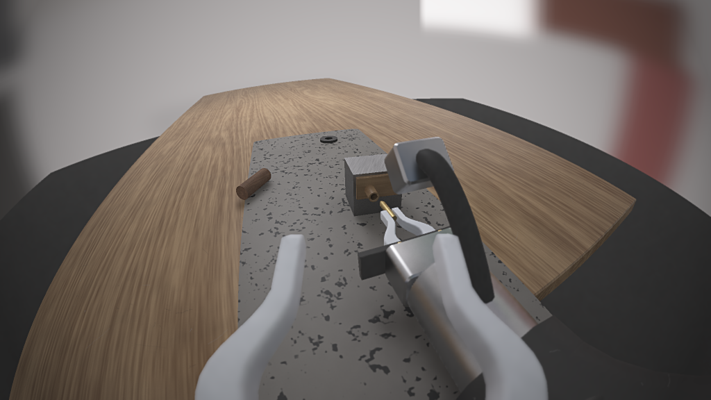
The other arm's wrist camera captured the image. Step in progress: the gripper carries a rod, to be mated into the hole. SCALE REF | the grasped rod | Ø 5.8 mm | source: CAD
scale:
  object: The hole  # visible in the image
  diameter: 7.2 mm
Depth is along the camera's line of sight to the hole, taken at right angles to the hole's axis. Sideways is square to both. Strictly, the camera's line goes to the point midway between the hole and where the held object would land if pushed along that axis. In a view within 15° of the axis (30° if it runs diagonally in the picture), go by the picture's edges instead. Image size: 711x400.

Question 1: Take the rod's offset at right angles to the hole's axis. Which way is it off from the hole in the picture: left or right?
Right
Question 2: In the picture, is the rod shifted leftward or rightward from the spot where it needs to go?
It's shifted rightward.
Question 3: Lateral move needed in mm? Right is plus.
-3 mm
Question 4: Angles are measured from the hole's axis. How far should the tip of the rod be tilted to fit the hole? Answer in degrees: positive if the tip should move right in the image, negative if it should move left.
+5°
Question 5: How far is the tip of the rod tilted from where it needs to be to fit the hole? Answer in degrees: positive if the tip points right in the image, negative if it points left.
-5°
